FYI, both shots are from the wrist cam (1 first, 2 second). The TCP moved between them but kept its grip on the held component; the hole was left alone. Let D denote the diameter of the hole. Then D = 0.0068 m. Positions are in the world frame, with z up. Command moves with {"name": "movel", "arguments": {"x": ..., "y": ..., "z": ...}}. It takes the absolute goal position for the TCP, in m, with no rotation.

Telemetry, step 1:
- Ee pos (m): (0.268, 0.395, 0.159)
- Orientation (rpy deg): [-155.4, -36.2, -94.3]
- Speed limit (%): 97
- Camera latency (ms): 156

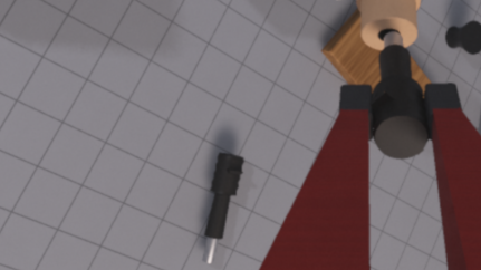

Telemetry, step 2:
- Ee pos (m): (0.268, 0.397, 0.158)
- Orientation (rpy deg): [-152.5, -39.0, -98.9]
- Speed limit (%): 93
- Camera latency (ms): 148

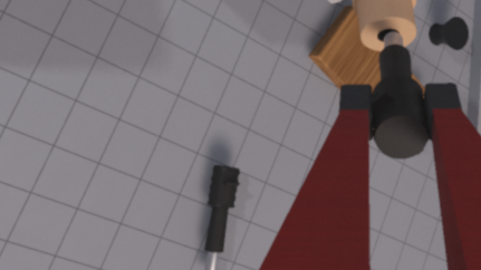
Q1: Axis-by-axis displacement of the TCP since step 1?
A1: (0.000, 0.002, -0.001)
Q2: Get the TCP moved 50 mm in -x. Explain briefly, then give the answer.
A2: Now at (0.268, 0.397, 0.158)
Move by (-0.050, 0.000, 0.000)
x: 0.268 - 0.050 = 0.218
y: 0.397 + 0.000 = 0.397
z: 0.158 + 0.000 = 0.158
Final answer: {"name": "movel", "arguments": {"x": 0.218, "y": 0.397, "z": 0.158}}
